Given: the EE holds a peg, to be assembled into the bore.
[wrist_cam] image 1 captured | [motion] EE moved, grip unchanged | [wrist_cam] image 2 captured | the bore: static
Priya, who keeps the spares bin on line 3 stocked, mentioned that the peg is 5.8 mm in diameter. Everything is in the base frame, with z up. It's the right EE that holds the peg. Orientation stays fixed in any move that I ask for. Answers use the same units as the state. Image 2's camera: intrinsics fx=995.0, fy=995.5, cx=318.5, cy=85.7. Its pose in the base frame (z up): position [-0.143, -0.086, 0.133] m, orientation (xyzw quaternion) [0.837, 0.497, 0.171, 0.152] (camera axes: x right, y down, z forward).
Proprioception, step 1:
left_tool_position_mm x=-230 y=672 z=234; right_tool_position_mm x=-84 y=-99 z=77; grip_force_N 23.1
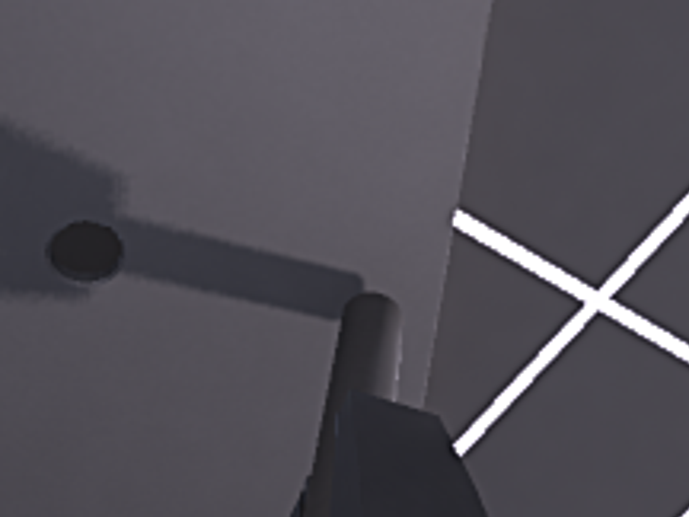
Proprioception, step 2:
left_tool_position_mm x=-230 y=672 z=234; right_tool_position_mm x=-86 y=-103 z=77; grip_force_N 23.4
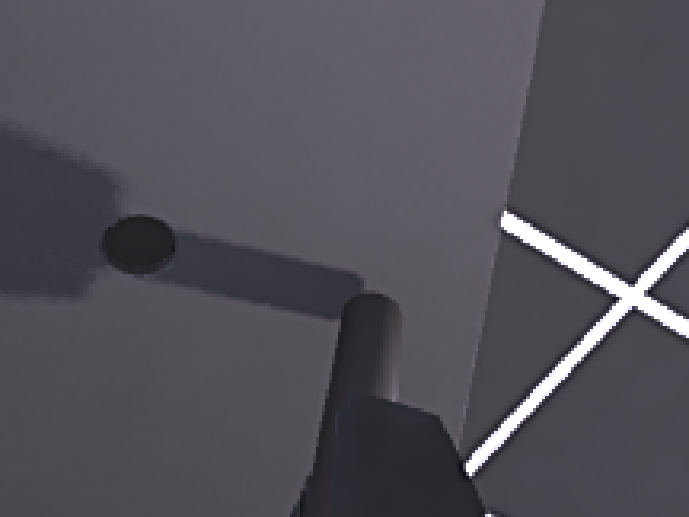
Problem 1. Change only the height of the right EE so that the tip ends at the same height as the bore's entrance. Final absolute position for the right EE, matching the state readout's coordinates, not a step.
x=-86 y=-103 z=75
